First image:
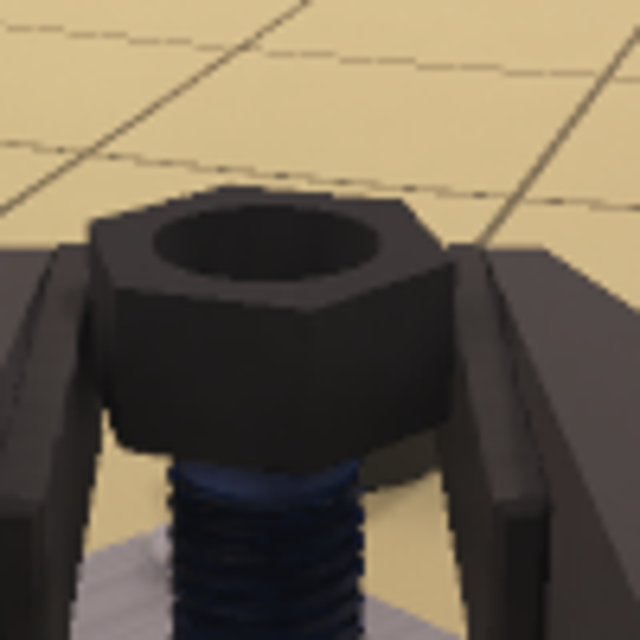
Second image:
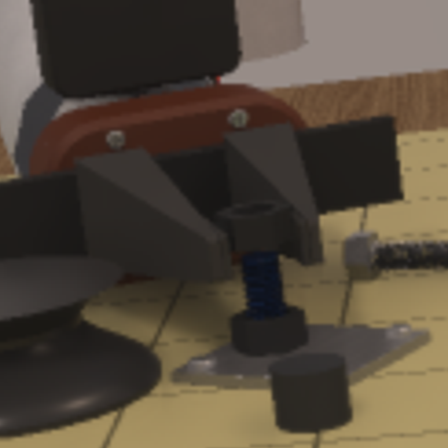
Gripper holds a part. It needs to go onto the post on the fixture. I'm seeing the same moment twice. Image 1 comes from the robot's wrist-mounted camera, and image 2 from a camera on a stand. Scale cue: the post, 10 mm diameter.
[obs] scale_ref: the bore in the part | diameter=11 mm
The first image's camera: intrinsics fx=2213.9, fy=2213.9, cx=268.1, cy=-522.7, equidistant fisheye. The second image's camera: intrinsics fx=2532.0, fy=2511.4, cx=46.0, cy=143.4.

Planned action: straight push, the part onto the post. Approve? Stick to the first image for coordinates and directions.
Yes. It's lined up and straight, so push it straight on.
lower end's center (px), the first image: [267, 402]
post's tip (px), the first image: [266, 456]
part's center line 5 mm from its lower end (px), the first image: [267, 308]
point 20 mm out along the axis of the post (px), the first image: [265, 73]
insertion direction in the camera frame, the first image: [0.00, 1.00, 0.00]
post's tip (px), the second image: [259, 255]
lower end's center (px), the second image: [257, 243]
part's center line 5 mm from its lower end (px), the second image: [254, 223]
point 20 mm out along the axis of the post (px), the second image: [248, 175]
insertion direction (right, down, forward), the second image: [0.14, 0.98, 0.17]
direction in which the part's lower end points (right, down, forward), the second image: [0.14, 0.97, 0.17]
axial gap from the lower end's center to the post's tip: 3.0 mm
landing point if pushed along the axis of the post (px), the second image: [259, 255]
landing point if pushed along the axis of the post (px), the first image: [267, 456]
